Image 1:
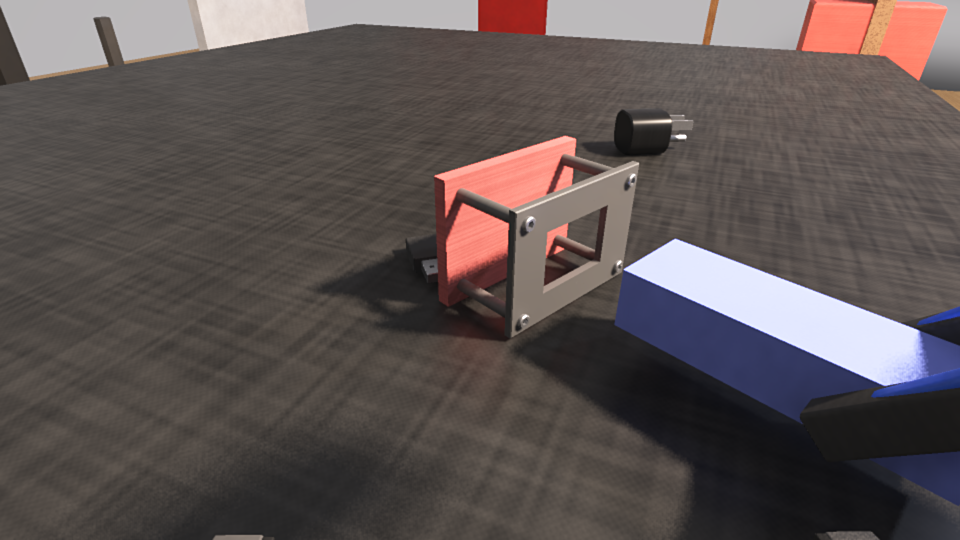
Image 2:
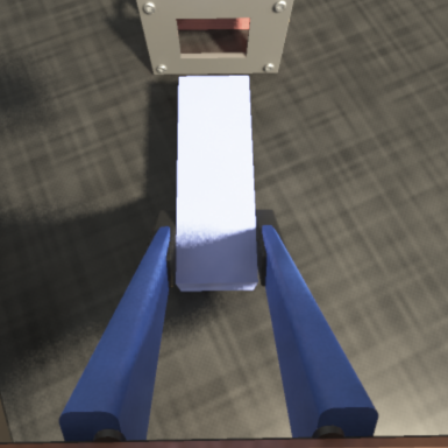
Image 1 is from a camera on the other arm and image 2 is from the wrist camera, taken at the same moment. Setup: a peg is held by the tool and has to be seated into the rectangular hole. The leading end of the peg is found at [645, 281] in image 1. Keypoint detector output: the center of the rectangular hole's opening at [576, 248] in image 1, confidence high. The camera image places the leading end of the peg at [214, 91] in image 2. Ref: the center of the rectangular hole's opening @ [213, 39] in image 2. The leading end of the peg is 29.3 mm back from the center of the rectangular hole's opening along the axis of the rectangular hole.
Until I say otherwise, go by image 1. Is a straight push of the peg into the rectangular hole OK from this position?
Yes. It's lined up and straight, so slide it straight in.

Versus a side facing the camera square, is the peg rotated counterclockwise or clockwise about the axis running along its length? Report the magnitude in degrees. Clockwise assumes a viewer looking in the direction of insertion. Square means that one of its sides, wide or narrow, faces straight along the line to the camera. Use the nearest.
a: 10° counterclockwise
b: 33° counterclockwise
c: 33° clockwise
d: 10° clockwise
b
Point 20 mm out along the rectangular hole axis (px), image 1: [622, 268]
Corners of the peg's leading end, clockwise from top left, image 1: [623, 269], [675, 238], [664, 290], [614, 324]
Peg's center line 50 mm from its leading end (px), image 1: [803, 351]
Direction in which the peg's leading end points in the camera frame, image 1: [-0.68, -0.38, 0.63]
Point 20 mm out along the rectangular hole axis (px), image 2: [213, 73]
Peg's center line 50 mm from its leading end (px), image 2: [215, 191]
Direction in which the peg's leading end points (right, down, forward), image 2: [-0.02, -0.96, 0.28]
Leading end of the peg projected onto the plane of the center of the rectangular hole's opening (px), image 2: [213, 40]
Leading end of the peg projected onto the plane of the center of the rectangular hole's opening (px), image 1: [575, 250]
